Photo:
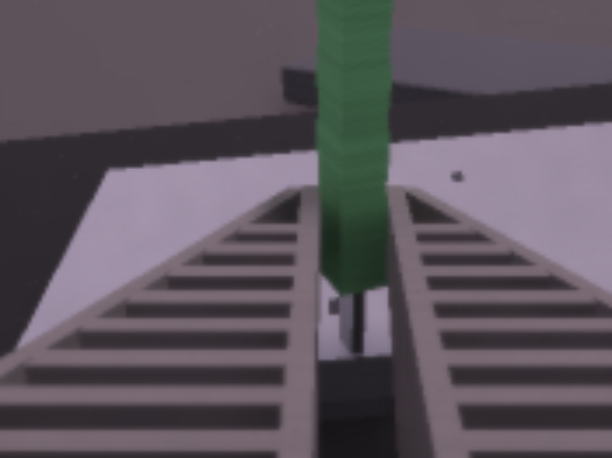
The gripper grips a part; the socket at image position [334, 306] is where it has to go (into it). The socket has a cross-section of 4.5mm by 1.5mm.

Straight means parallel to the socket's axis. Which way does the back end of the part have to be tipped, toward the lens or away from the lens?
Away from the lens

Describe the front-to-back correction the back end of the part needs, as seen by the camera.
Leaning away from the camera

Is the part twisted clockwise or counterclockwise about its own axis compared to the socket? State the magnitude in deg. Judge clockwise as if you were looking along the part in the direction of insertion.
Can't tell exactly from this view: somewhere between 1.0° clockwise and 41.0° counterclockwise. A closer look or another angle would help.

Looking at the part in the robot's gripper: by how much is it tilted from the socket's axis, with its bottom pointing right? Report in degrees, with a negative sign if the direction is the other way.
-5.6

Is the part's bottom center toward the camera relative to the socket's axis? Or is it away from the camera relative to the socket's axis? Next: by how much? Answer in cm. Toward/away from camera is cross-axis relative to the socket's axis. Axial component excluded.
Toward, 1.03 cm

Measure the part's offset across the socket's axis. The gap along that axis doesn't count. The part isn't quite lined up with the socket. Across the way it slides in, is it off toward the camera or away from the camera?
toward

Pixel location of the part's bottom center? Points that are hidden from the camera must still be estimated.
(351, 346)

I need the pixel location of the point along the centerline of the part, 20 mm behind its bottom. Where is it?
(352, 166)

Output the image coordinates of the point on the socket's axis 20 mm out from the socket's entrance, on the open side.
(315, 133)

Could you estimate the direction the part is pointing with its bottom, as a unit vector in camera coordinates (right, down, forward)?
[0.00, 0.93, 0.36]

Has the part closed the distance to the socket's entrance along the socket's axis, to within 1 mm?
Yes

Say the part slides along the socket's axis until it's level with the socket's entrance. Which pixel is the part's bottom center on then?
(351, 349)

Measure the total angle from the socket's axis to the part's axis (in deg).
7.3°
